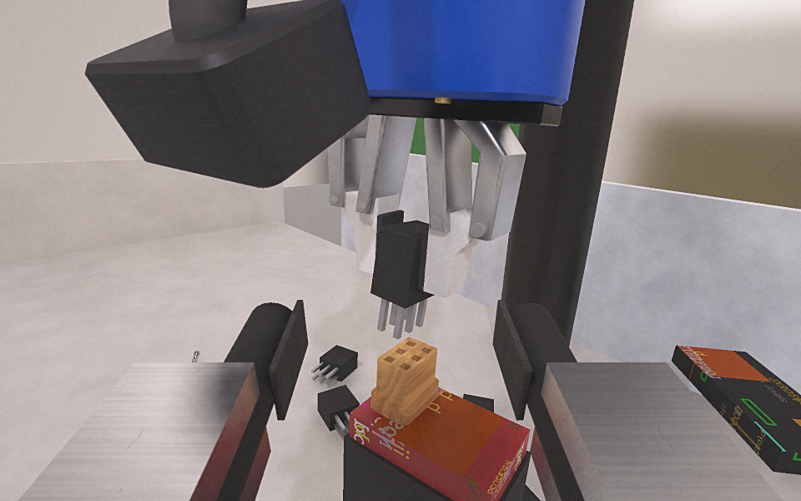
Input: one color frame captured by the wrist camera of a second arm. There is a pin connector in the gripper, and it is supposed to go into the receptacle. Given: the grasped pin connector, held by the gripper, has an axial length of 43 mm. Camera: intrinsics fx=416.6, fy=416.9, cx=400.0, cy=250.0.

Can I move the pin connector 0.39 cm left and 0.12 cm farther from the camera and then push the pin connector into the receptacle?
No. That move goes the wrong way. Tilt the pin connector's top 5.5° left, pivoting on its bottom. Move the pin connector 0.39 cm right and 0.12 cm farther from the camera. Then slide it straight in.
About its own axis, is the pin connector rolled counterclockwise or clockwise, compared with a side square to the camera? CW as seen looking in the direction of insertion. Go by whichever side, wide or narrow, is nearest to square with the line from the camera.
Clockwise
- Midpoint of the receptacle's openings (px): (408, 353)
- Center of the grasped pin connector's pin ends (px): (400, 327)
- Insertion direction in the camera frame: [-0.05, 0.95, 0.31]
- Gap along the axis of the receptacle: 1.29 cm
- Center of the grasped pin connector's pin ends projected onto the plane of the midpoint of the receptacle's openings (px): (398, 354)
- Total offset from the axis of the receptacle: 0.41 cm
